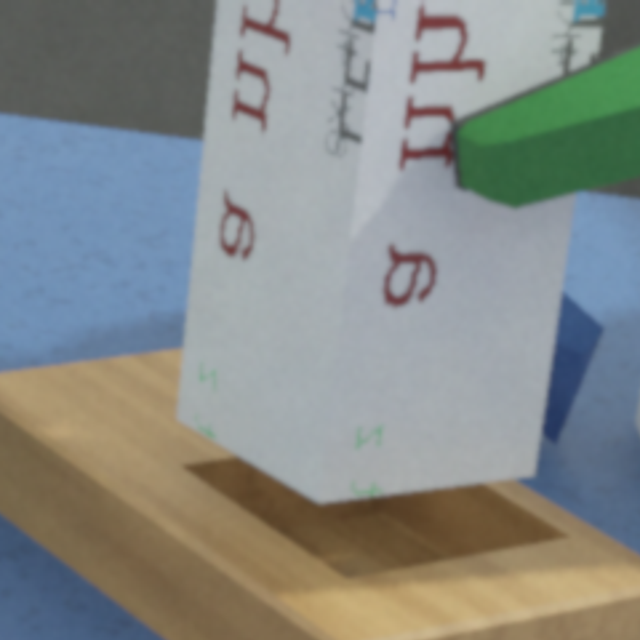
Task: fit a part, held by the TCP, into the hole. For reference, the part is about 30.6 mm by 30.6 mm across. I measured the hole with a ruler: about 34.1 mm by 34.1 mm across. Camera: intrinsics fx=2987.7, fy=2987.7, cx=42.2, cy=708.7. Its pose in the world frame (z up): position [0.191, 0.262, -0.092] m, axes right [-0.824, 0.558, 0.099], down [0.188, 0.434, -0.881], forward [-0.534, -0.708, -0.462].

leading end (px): (352, 447)
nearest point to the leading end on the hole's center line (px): (383, 440)

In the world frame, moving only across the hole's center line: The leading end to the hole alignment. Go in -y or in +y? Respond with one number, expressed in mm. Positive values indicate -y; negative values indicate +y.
+0.2
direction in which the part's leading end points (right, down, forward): [-0.08, 0.91, 0.40]

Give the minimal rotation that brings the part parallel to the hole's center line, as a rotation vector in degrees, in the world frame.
[-4, 1, 0]

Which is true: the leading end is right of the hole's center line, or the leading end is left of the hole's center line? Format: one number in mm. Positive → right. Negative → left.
-3.5

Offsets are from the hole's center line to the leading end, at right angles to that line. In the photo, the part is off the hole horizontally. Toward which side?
The left side
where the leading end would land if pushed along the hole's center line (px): (343, 507)

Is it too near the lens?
Yes

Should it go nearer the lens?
No

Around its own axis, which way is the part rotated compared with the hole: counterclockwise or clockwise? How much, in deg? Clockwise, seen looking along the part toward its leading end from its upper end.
2.9 degrees clockwise

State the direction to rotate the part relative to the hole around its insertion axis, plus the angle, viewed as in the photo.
counterclockwise, 2.9°

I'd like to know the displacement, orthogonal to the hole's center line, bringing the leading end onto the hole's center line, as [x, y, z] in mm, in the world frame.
[-4.9, -0.2, 0.0]
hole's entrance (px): (373, 501)
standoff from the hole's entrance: 7.9 mm

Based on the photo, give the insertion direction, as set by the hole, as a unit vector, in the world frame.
[0.00, 0.00, -1.00]
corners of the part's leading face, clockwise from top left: (176, 419), (383, 397), (534, 476), (318, 502)
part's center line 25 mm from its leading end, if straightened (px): (384, 247)
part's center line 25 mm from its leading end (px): (378, 242)

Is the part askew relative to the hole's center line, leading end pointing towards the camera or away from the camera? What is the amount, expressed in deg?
3.8 degrees towards
